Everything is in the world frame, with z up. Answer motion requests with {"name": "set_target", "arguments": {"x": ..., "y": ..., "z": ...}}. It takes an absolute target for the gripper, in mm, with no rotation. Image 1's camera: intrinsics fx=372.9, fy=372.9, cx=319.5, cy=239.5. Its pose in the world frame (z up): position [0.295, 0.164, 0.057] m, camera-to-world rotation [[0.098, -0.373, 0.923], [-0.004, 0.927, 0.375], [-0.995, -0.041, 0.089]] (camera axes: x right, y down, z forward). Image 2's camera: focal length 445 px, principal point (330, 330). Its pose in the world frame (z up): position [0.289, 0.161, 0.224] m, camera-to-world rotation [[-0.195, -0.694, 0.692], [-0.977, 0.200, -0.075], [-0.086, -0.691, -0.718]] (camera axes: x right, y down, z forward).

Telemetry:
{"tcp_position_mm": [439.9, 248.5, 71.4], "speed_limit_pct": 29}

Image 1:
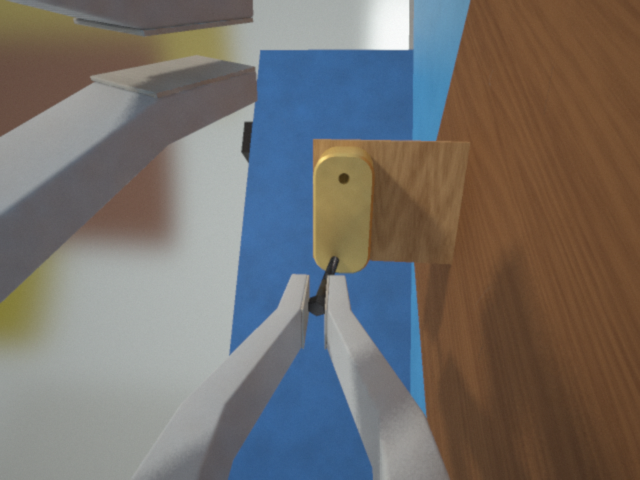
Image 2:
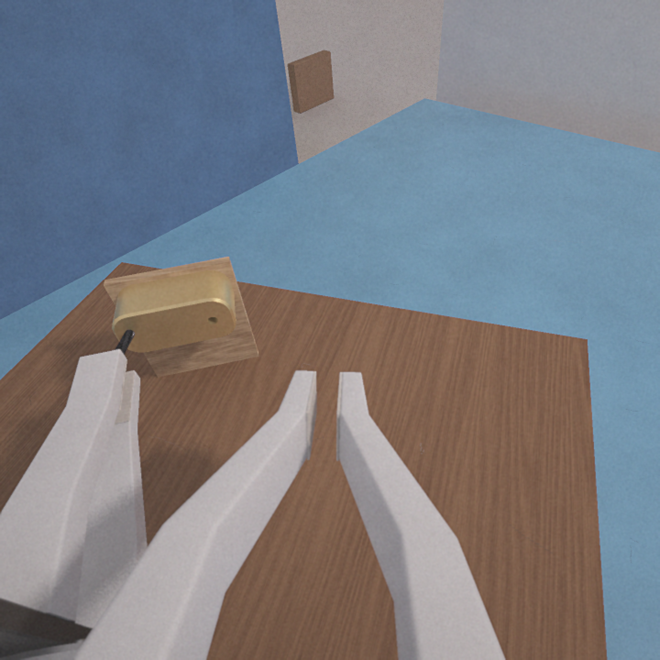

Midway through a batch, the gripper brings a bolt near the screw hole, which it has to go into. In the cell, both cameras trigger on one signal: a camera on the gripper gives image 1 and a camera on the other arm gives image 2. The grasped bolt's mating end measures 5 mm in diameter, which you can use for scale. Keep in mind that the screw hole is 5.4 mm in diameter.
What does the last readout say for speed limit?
29%
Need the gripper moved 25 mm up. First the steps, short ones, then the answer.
Now at [439.9, 248.5, 71.4]
Move by [0.0, 0.0, 25.0]
x: 439.9 + 0.0 = 439.9
y: 248.5 + 0.0 = 248.5
z: 71.4 + 25.0 = 96.4
=> {"name": "set_target", "arguments": {"x": 439.9, "y": 248.5, "z": 96.4}}
